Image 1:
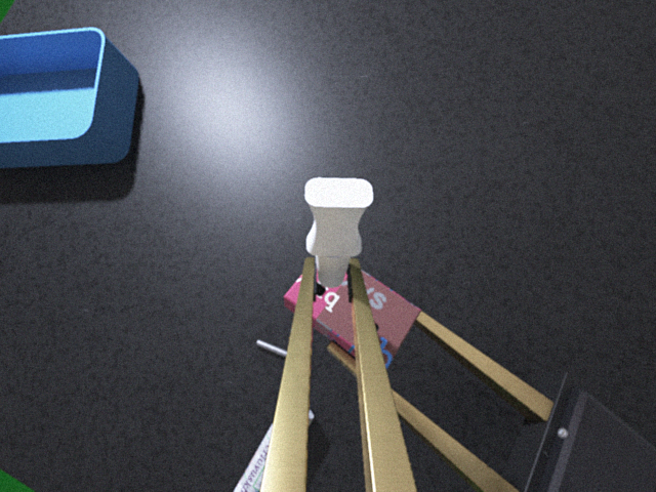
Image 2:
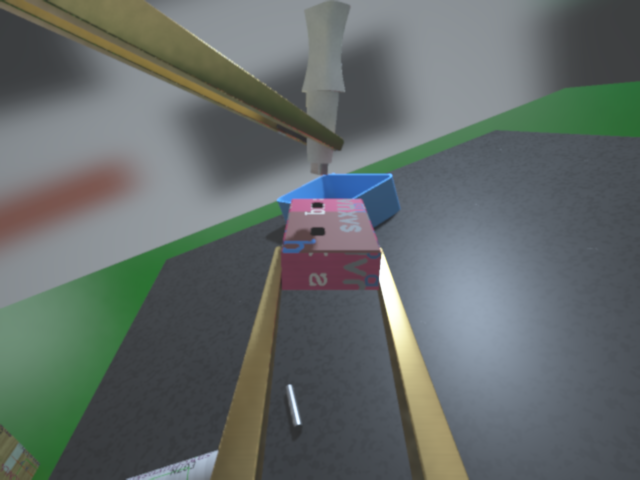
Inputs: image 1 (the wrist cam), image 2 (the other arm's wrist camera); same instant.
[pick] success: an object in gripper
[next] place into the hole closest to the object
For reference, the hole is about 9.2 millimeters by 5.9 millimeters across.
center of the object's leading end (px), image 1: (330, 282)
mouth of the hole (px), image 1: (316, 288)
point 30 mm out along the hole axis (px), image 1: (321, 264)
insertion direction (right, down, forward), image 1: [-0.09, 0.45, 0.89]
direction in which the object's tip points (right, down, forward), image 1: [-0.03, 0.53, 0.85]
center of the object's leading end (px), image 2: (318, 173)
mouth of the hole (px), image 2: (317, 205)
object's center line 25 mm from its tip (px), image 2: (321, 113)
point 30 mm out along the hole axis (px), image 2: (317, 140)
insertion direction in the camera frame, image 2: [-0.01, 0.91, 0.42]
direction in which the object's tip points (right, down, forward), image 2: [-0.05, 0.94, 0.32]
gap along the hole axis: 17 mm
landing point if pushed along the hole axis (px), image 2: (318, 209)
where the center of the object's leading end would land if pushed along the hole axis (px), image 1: (327, 294)
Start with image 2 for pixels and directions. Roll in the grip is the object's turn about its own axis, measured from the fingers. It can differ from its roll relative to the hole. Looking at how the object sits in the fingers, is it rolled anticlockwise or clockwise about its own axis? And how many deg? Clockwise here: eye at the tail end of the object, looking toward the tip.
0°
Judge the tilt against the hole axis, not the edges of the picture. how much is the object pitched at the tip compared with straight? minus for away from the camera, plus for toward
+6°
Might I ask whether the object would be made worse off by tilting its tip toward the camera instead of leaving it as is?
Yes
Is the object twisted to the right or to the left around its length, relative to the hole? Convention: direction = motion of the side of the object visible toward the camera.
right
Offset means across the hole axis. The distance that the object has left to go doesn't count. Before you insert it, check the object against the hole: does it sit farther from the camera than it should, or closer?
Closer
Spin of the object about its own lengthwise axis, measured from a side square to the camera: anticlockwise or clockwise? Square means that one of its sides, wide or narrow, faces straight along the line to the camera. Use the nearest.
anticlockwise
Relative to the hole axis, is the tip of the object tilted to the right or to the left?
left
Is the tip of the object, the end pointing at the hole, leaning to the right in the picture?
No
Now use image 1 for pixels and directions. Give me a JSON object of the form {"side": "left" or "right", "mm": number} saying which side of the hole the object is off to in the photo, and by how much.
{"side": "right", "mm": 6}
